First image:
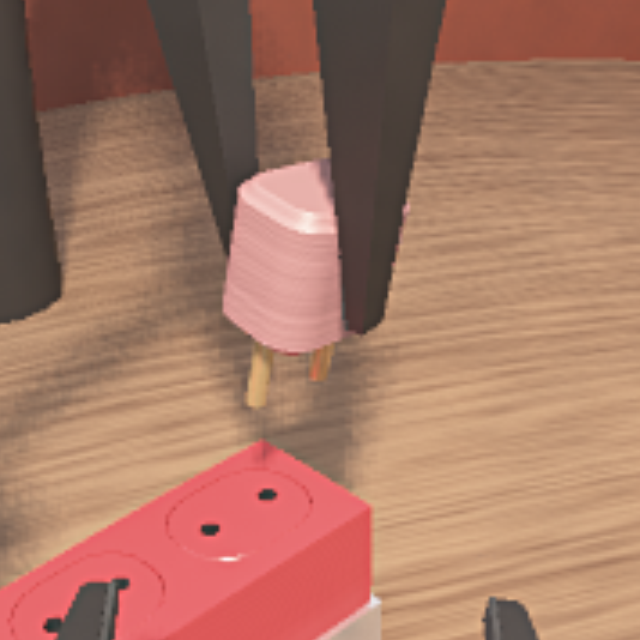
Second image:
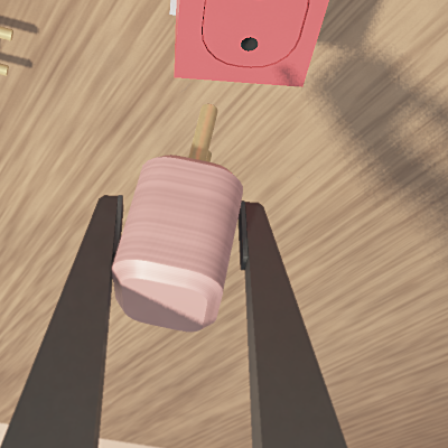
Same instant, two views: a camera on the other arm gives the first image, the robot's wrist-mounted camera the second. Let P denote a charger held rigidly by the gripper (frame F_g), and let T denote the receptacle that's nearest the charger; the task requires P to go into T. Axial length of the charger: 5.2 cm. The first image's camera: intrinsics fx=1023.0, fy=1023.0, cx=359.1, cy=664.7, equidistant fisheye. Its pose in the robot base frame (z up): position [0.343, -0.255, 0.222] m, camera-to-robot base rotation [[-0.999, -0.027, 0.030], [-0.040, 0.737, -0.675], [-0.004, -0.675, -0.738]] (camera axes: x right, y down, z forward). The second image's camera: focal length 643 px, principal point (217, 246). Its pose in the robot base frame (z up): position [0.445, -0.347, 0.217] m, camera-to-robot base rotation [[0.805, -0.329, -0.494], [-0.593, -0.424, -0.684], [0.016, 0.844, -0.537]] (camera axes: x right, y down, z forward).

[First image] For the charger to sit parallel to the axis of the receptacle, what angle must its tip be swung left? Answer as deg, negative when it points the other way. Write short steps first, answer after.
Tip at (287, 389)
50 mm back along its center line: (326, 192)
If it were straight, that would be at (276, 181)
The difference has a component of 48.2 px right
At about 5.09 px/mm, that's 48.2 / 5.09 = 9.5 mm
Its tail end leans asin(9.5 / 50) = 11° that way, so its tip points left
Answer: -11
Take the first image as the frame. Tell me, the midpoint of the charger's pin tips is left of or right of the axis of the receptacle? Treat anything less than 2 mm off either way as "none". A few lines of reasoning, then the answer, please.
Tip at (287, 389), receptacle at (239, 512)
Gap along the axis ≈ 39.3 mm
Pushed straight in, it lands at (294, 523)
Its miss has a component of 54.6 px right
Scale that way ≈ 3.98 px/mm
Offset = 54.6 / 3.98 = 13.7 mm
Answer: Right
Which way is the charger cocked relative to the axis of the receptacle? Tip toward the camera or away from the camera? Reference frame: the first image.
Away
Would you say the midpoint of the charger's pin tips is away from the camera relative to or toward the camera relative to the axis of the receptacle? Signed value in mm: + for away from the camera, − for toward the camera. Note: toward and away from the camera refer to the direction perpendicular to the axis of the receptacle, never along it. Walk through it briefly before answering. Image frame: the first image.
The first image: tip at (287, 389), receptacle at (239, 512)
The second image: tip at (207, 131), receptacle at (254, 18)
Let g be the gap along the axis, d the offset away from the first image's camera, and s the offset to the right in the first image
s ≈ 13.7 mm
In the first image it looks 26.4 mm out along the axis: 0.78 g + 0.62 d - 0.02 s = 26.4
In the second image it looks -14.7 mm across the axis (right is positive): 0.63 d - 0.77 s = -14.7
Solving: g = 39.4 mm, d = -6.6 mm
Answer: -6.6
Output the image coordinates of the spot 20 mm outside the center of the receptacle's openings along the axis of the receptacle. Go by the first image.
(232, 447)
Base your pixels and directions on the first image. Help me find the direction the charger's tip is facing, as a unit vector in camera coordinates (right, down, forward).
[-0.20, 0.61, 0.77]
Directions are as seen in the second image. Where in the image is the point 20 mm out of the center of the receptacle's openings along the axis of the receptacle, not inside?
(257, 65)
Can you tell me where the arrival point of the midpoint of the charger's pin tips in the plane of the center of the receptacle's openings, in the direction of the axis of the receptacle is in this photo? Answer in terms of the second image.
(206, 33)
